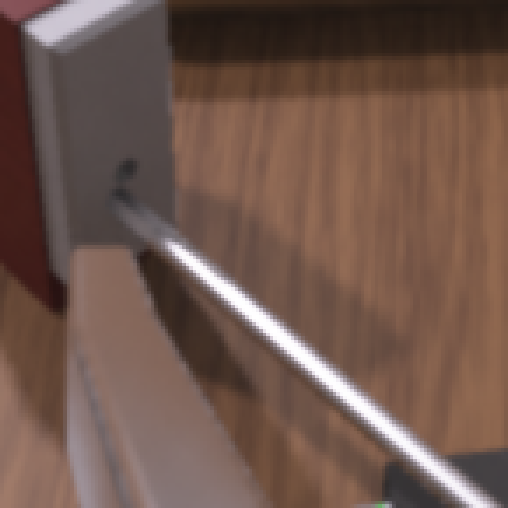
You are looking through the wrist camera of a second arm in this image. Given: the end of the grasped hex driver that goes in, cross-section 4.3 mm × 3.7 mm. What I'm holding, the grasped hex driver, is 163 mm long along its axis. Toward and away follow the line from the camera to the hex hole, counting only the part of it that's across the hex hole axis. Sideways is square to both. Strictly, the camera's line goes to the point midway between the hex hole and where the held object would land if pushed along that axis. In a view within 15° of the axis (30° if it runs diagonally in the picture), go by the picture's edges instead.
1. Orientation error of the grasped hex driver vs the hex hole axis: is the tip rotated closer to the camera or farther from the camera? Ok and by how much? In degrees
Closer, 1.3 deg
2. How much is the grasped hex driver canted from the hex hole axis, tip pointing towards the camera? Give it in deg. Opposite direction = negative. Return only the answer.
1.3
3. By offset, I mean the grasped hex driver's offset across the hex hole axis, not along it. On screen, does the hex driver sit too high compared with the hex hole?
No
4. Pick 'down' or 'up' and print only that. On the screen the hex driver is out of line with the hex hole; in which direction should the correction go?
up
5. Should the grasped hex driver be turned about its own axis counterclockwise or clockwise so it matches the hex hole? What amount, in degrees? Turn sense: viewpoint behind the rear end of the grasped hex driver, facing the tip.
Hard to tell from this view: somewhere between 4.0 deg clockwise and 42.0 deg counterclockwise. I'd look again from closer, or from another side.
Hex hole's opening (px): (125, 171)
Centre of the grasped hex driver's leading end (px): (115, 197)
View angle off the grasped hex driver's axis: 55.7 deg
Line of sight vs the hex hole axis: 54.1 deg
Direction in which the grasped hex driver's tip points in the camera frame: [-0.62, -0.46, 0.63]
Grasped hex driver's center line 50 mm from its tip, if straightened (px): (359, 402)
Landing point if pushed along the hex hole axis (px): (114, 197)
